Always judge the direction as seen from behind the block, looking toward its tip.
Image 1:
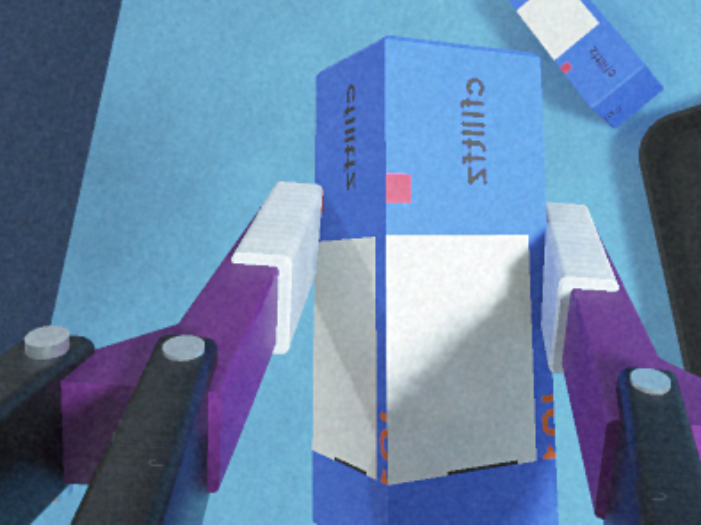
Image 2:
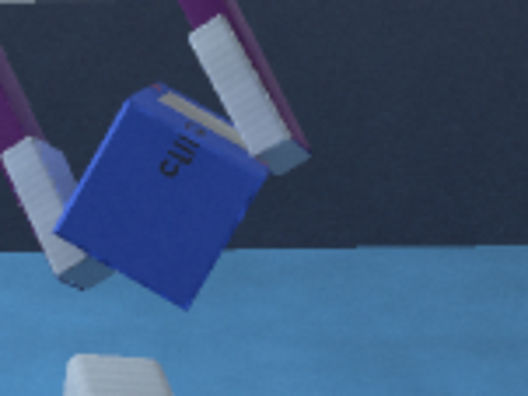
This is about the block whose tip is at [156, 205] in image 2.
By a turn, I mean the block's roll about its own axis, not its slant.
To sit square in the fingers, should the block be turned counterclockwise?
Yes
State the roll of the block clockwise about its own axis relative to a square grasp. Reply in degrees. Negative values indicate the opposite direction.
28
